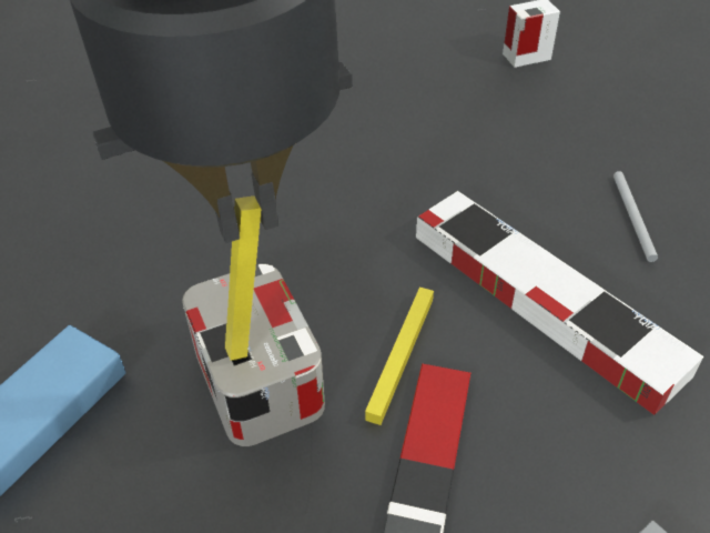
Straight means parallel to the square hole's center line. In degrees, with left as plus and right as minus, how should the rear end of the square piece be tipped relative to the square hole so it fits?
+10.5°
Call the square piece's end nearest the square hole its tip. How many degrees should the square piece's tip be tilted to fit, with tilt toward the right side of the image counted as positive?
10.5°
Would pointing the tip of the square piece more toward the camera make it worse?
Yes
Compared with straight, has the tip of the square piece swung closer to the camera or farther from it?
closer
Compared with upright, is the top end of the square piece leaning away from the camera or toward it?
away
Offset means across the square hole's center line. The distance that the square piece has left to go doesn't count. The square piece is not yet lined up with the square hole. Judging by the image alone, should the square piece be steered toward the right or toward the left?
Toward the right
